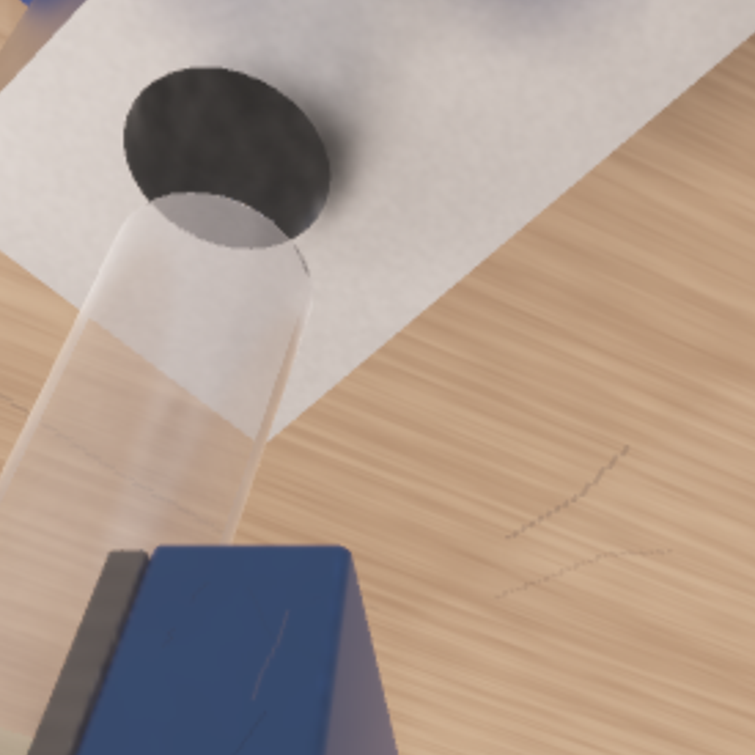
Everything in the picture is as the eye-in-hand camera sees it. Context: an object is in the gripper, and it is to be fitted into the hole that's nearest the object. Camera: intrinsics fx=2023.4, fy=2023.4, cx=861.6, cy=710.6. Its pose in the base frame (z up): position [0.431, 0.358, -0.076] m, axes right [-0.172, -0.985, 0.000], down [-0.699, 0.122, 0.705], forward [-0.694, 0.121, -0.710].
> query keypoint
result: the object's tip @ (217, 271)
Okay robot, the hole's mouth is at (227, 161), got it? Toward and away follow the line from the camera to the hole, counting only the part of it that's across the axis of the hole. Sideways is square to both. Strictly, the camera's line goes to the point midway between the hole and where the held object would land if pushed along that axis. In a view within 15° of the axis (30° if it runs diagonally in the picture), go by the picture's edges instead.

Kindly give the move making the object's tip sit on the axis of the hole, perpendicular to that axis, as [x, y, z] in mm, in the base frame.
[3.8, -0.6, 0.0]
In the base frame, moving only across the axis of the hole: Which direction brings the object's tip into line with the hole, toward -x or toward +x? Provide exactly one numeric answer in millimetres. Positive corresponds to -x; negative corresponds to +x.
-3.8
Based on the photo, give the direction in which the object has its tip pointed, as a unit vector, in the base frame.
[0.00, 0.00, -1.00]
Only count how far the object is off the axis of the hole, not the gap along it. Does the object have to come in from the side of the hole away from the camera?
Yes
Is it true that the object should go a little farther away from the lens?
No
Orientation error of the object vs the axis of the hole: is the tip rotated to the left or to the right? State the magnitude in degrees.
0°
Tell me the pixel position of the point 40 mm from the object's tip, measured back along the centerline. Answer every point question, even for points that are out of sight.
(41, 698)
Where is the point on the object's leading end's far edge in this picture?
(189, 334)
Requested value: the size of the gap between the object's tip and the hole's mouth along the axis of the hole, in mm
7.4 mm
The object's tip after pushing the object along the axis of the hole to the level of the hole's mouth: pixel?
(241, 211)
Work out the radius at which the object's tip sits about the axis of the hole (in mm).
3.8 mm
